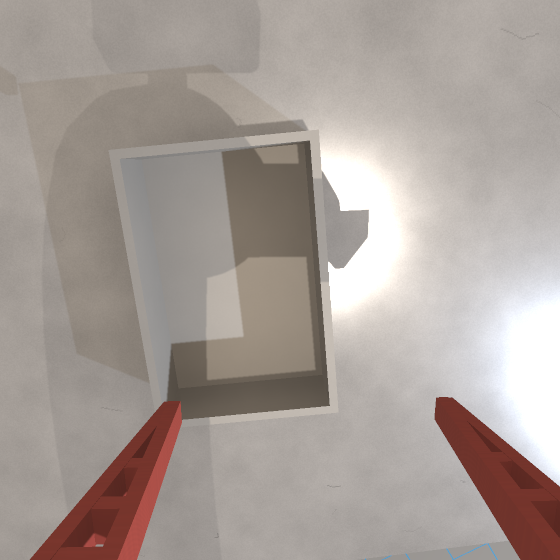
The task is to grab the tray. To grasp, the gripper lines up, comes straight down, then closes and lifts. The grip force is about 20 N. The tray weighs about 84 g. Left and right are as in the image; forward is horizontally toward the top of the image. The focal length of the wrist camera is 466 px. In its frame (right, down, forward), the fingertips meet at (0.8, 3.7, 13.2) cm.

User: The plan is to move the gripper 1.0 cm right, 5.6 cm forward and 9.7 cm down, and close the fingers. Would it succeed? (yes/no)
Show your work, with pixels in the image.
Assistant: Open fingertips: (237, 189) and (395, 188)
Their height above the table: 2.5 cm
Way in: clear.
The fingers overlap it by 1.2 cm from their tips.
Width at the pads: 0.4 cm
Once gripped, the pads press on it head-on.
Weight: about 84 g
Center of mass: (236, 278), 5.9 cm horizontally from the middle of where it's gripped
The pads can hold that.
Answer: yes

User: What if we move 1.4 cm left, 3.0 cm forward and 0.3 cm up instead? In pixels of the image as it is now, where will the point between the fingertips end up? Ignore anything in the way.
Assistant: (256, 312)

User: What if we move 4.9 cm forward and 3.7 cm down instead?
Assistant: (302, 222)
